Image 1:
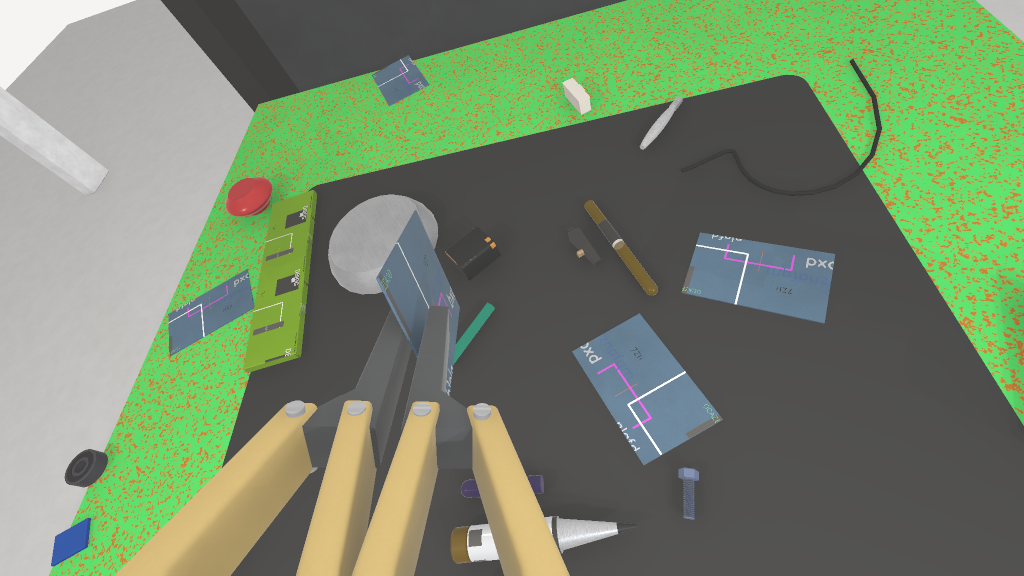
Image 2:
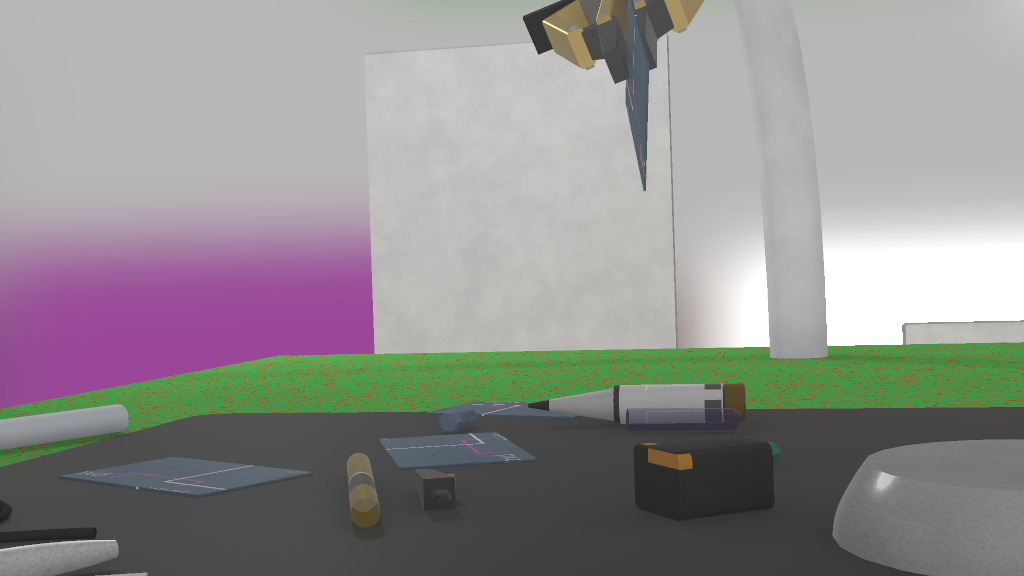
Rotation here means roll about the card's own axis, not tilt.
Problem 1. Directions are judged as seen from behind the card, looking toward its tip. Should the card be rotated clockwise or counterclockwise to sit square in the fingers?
Clockwise
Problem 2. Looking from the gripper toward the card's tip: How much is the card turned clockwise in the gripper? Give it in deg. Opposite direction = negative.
-21.9
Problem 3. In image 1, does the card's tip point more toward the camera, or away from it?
Away
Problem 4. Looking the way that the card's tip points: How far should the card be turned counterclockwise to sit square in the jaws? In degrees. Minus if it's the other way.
-21.9
